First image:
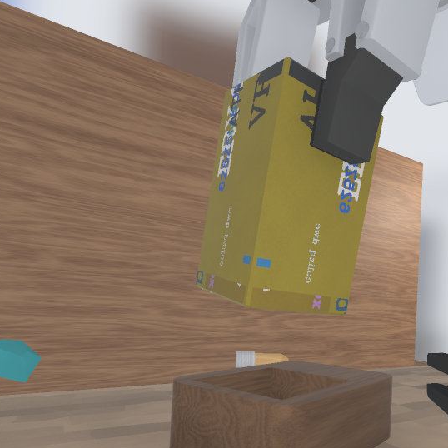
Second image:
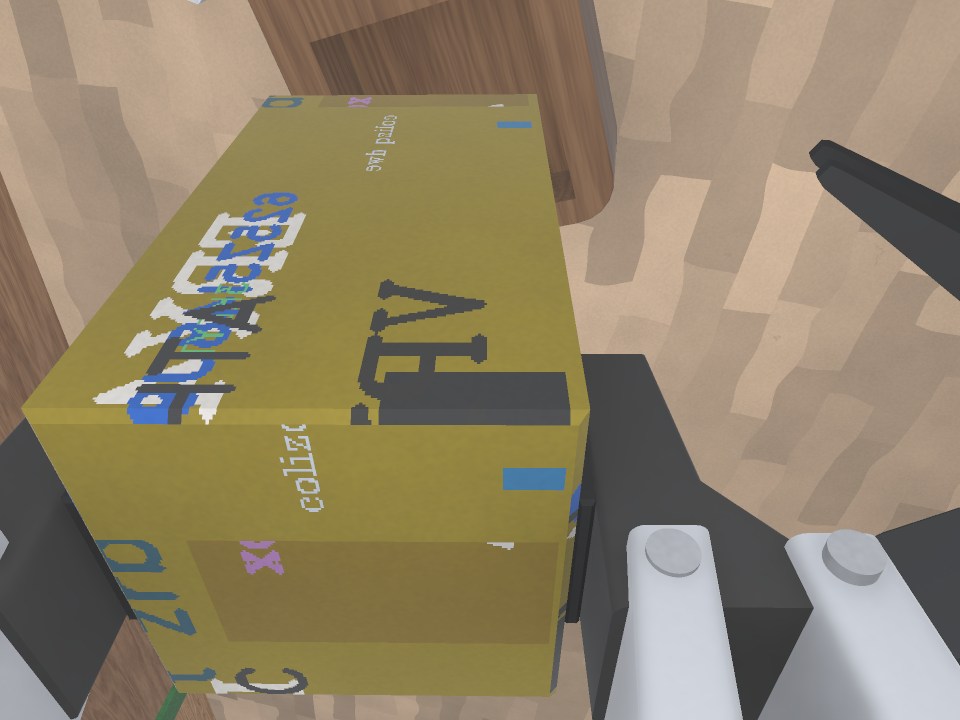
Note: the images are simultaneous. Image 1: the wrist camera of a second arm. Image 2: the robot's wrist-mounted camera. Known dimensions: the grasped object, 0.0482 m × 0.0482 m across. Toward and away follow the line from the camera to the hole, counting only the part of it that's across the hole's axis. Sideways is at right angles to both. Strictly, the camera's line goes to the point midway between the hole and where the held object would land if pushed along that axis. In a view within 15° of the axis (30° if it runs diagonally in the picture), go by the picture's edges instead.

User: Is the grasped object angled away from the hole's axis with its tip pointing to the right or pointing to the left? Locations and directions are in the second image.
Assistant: Left

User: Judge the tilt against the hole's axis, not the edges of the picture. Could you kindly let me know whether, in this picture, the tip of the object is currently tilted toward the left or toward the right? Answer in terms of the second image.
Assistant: The tip is tilted toward the left.

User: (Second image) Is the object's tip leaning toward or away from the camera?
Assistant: It's leaning away from the camera.

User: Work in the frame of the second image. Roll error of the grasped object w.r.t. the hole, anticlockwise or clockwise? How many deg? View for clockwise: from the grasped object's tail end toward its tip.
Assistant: Clockwise, 17°

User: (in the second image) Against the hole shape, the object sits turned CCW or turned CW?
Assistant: CW

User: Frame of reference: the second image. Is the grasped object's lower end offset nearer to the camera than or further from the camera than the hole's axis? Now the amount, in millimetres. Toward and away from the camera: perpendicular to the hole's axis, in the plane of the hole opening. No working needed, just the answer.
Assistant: Further, 4.4 mm

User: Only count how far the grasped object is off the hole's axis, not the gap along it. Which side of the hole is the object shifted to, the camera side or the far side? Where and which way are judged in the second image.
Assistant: The far side, 4.4 mm.
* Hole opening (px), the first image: [275, 380]
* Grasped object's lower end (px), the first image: [269, 301]
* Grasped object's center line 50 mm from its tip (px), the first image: [289, 186]
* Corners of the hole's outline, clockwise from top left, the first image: [191, 379], [271, 367], [352, 380], [281, 399]
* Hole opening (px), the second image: [447, 123]
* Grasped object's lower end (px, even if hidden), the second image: [412, 214]
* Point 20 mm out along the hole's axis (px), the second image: [428, 159]
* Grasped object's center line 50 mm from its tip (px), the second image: [381, 370]
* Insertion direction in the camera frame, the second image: [0.18, -0.63, 0.75]
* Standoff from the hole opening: 35.2 mm
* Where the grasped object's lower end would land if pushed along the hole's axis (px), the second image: [448, 144]
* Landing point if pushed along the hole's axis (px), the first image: [265, 381]

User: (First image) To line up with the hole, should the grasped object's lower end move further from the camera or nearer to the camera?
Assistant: Further
